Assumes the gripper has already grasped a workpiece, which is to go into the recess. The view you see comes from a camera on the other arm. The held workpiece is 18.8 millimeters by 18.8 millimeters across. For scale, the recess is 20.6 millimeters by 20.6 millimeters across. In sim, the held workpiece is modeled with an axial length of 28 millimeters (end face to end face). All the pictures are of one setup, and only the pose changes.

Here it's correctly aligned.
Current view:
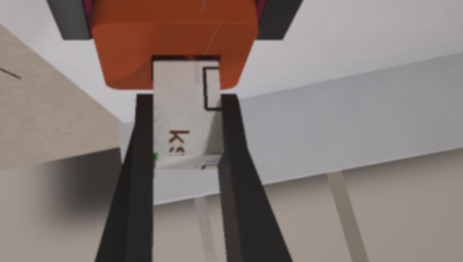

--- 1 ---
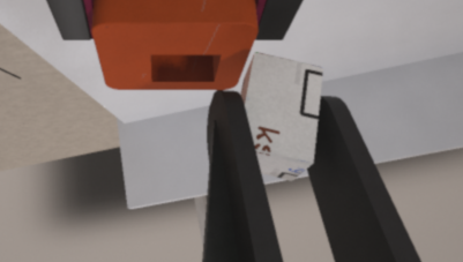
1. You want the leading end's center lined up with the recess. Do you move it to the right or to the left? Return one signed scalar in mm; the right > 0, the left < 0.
-28.5

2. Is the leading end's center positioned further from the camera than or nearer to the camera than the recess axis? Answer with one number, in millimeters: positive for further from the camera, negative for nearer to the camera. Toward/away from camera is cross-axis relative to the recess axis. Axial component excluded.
-4.0

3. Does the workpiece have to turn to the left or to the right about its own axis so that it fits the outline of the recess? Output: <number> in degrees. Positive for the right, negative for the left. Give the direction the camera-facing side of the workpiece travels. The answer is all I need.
0

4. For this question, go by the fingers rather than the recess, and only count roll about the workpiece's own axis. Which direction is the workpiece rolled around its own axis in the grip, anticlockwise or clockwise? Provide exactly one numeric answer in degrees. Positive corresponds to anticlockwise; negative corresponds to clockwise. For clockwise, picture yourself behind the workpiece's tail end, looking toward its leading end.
+8

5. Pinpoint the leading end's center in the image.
(280, 72)

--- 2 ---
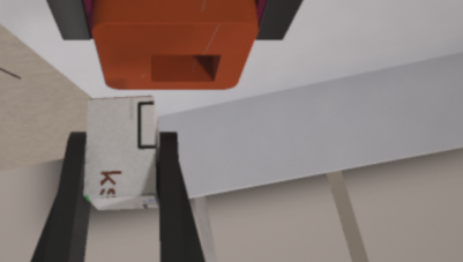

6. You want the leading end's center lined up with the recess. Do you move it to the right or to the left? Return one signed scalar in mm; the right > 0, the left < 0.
+18.1

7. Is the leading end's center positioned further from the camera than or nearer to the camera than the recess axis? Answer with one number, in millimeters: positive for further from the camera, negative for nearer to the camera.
+1.7

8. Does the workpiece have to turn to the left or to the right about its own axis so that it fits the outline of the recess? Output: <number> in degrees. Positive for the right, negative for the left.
+4

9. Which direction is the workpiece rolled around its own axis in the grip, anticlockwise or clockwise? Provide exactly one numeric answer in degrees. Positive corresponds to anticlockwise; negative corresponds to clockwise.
+4

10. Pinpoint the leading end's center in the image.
(125, 107)

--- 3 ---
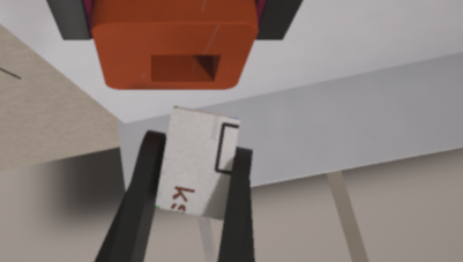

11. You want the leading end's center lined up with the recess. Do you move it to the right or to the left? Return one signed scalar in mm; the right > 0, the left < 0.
-5.6

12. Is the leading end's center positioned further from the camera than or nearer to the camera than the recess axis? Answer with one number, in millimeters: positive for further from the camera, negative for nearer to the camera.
-0.9

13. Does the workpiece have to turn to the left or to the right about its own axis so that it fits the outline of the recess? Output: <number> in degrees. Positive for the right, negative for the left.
+1

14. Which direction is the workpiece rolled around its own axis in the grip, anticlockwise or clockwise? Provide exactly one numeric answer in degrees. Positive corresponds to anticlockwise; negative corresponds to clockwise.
-7

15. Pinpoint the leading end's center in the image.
(204, 111)
